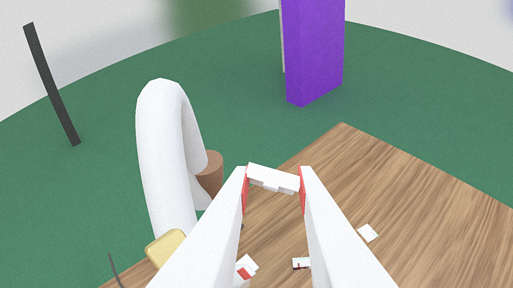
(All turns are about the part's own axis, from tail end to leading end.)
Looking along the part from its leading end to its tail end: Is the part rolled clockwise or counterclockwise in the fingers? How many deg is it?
16° counterclockwise

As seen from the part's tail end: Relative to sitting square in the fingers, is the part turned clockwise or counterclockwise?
clockwise

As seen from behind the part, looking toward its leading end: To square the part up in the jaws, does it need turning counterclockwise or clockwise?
counterclockwise

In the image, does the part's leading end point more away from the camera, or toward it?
away
